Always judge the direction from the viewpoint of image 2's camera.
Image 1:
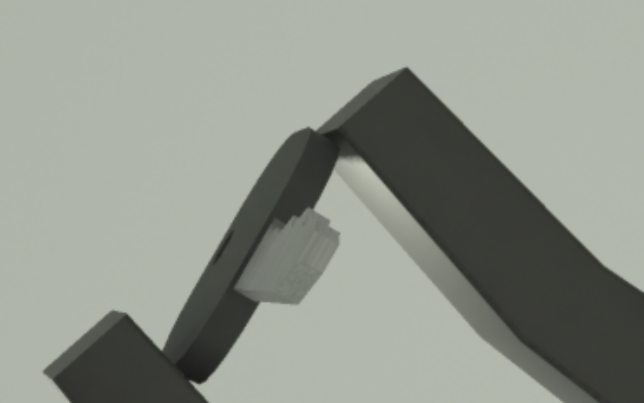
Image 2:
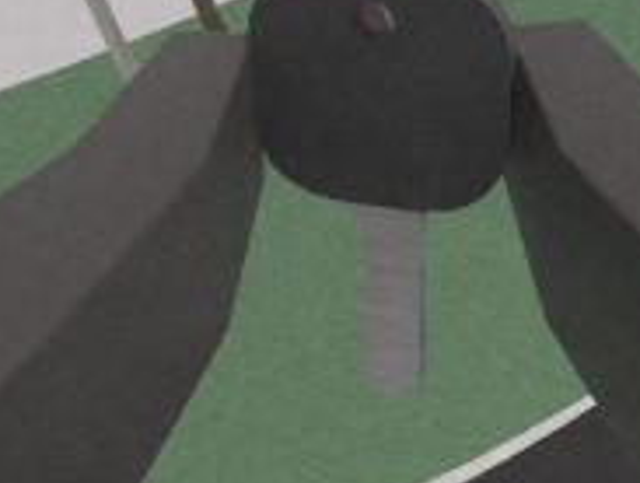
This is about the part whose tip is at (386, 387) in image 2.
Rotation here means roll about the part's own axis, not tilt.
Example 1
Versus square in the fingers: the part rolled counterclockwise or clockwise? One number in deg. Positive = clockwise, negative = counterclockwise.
18
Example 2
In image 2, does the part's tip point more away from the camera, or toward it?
away
